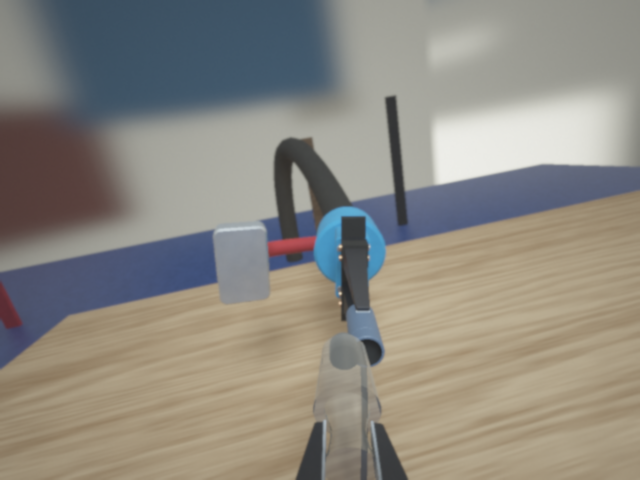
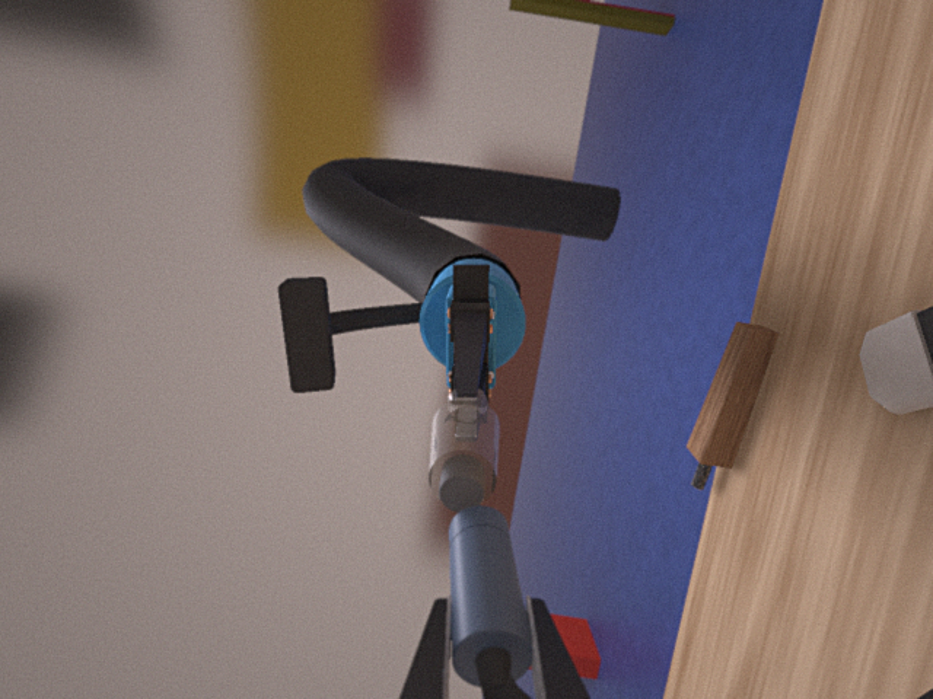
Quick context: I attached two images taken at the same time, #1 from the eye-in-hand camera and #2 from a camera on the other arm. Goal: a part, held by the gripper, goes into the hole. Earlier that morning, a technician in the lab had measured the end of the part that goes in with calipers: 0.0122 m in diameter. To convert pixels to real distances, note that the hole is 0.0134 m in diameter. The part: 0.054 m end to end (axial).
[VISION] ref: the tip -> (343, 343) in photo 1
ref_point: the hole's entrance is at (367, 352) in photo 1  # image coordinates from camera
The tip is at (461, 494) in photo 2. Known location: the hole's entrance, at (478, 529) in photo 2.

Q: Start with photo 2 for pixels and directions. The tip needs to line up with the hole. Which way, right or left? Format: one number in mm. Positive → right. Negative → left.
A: 4

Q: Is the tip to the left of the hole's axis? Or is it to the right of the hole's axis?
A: Left

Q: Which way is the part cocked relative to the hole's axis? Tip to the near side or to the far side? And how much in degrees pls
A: 0.4° to the near side

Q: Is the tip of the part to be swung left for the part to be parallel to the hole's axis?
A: No

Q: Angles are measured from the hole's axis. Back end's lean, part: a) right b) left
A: a

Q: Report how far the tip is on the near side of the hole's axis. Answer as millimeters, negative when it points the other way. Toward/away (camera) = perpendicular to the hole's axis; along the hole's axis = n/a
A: 11

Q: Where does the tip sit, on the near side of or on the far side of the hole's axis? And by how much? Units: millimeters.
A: 11 mm to the near side
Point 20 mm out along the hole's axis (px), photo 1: (373, 383)
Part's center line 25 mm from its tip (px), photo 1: (345, 387)
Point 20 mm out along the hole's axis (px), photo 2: (473, 483)
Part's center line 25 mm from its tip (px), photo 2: (464, 443)
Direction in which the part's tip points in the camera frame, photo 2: [-0.03, 0.30, -0.95]
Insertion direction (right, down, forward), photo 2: [0.05, 0.30, -0.95]
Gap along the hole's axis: 1 mm
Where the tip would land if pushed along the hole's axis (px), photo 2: (461, 496)
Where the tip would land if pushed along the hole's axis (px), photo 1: (343, 342)

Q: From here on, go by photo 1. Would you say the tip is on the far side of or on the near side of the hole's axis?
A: Near side

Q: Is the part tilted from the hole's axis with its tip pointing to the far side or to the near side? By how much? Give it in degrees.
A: 4.7° to the near side

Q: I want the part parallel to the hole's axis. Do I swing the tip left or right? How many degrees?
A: 0.5° left

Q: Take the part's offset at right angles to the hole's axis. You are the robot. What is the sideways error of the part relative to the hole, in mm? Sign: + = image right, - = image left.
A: -10 mm

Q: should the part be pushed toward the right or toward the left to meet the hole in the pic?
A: toward the right
